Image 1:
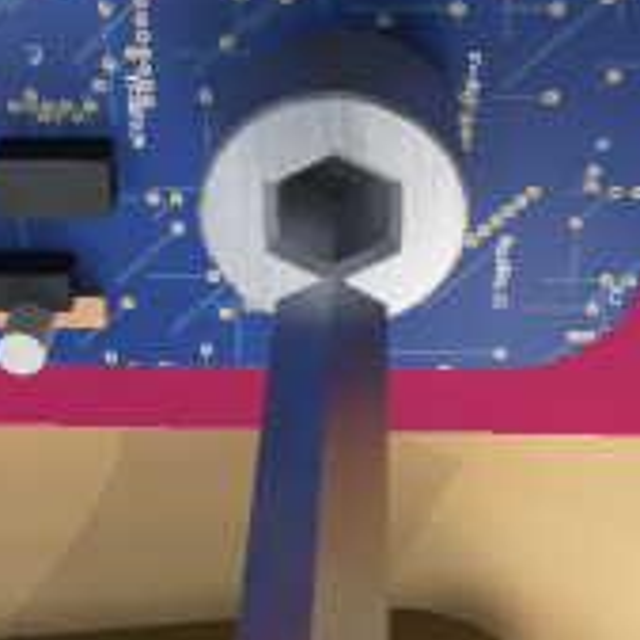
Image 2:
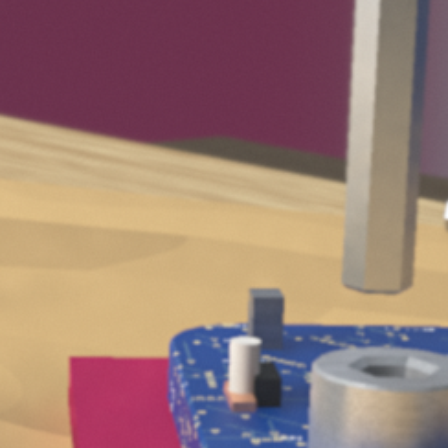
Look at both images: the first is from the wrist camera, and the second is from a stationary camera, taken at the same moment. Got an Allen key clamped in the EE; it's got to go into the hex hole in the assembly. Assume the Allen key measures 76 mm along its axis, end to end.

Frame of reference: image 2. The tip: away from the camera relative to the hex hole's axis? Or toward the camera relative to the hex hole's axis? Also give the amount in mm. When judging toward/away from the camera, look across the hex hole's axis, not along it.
toward, 1 mm
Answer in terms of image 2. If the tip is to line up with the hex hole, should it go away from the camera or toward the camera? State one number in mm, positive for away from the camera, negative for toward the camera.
1
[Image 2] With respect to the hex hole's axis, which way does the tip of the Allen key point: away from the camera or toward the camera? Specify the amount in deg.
toward, 1°
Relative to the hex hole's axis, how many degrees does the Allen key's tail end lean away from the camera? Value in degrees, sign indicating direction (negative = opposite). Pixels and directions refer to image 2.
1
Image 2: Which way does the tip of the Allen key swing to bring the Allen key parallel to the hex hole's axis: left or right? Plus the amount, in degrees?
0°
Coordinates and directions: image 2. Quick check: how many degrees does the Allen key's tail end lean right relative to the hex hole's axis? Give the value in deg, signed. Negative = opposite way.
0
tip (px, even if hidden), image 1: (331, 325)
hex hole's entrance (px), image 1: (332, 217)
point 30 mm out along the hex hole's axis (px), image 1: (322, 531)
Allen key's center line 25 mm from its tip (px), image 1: (313, 628)
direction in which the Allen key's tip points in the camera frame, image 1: [0.07, -0.46, 0.89]
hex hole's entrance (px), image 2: (393, 366)
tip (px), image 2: (377, 288)
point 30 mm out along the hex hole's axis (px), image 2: (409, 101)
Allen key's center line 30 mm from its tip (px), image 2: (392, 17)
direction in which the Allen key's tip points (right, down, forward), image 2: [-0.05, 0.98, 0.19]
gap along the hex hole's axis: 9 mm
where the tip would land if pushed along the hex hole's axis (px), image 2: (372, 366)
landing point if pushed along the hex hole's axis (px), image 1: (333, 248)
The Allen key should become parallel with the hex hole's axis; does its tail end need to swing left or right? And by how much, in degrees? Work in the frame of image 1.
right, 1°
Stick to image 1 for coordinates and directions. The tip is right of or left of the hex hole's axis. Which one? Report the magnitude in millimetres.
0 mm
